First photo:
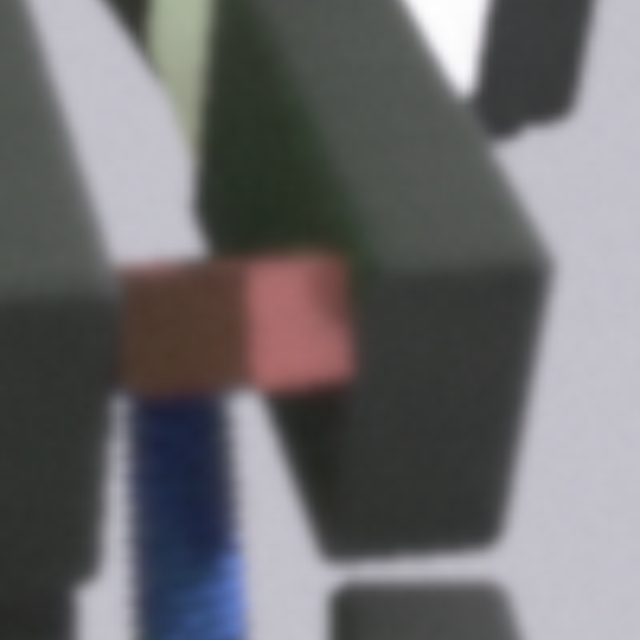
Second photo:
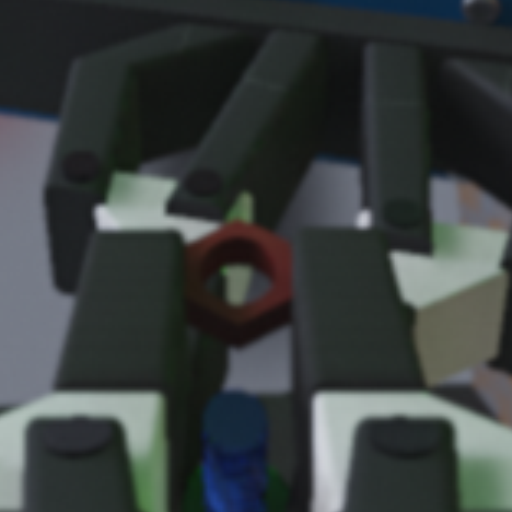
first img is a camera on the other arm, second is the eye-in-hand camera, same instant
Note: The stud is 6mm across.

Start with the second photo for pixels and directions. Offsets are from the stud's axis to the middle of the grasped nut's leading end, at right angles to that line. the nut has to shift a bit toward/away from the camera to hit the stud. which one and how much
toward, 11.6 mm
